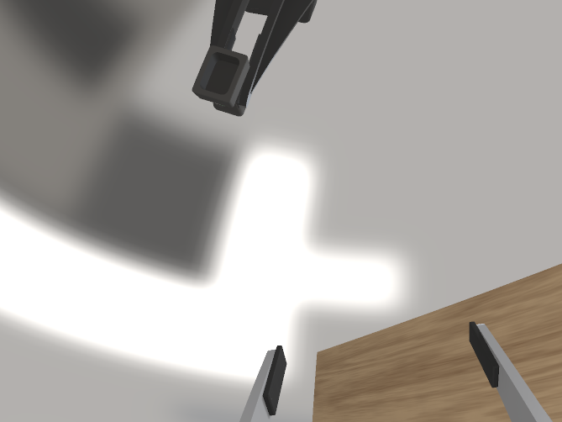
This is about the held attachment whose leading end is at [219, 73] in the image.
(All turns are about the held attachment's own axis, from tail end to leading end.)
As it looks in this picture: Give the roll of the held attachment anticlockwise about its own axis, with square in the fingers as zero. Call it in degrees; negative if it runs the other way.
-5
